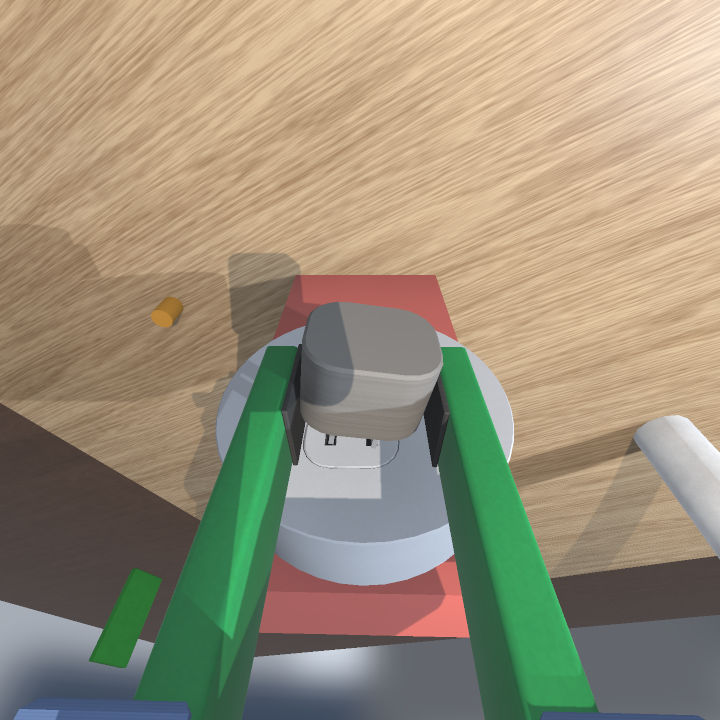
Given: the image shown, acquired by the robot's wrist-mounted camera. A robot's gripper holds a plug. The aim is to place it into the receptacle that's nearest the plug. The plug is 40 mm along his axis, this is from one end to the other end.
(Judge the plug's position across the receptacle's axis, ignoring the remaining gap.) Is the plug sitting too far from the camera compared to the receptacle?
No
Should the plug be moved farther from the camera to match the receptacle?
Yes
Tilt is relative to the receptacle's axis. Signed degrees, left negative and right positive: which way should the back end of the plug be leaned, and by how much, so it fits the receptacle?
-8°
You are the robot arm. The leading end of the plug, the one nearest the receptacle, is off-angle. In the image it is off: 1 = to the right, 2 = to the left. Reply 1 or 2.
2
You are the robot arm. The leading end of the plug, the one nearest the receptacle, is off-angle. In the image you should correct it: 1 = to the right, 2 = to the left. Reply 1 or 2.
1
